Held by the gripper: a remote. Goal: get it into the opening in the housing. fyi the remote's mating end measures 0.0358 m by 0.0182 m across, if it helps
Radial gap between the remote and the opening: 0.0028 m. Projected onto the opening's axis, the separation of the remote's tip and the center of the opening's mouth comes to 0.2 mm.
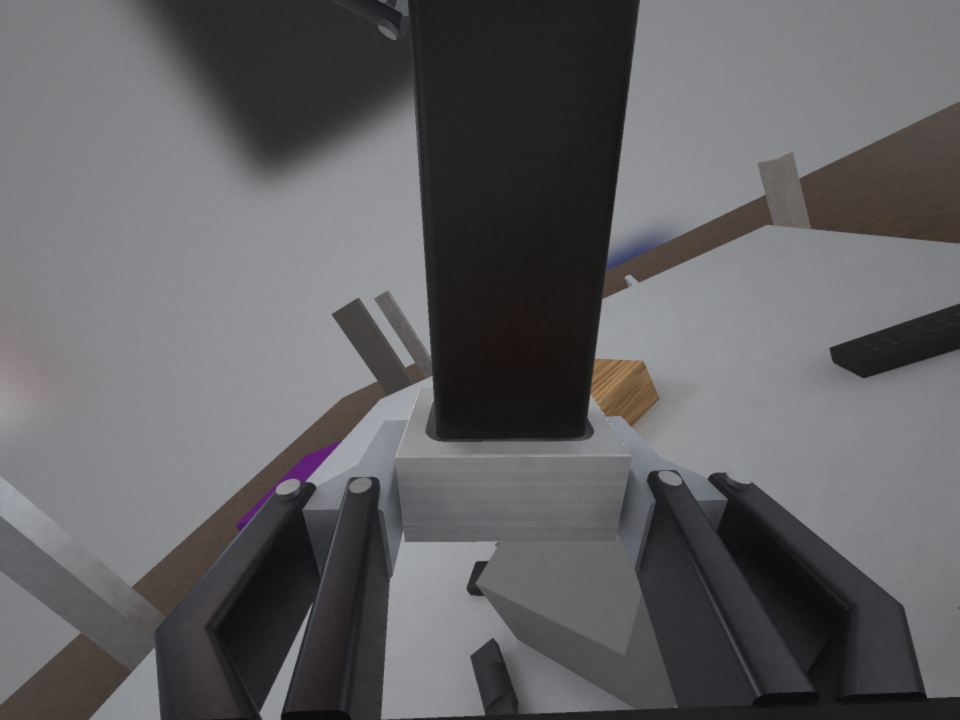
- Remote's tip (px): (508, 418)
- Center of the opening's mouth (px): (507, 414)
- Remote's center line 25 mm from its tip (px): (510, 324)
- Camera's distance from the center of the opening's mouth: 9.1 cm
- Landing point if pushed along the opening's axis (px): (508, 419)
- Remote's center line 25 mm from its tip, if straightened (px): (511, 324)

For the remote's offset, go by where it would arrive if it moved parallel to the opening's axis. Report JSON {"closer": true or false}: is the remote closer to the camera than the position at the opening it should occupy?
{"closer": true}

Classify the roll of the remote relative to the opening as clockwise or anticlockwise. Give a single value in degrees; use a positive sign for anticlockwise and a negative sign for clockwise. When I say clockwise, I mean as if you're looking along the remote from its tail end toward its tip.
0

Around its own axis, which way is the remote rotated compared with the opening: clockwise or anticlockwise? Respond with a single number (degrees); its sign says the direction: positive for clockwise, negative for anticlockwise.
0
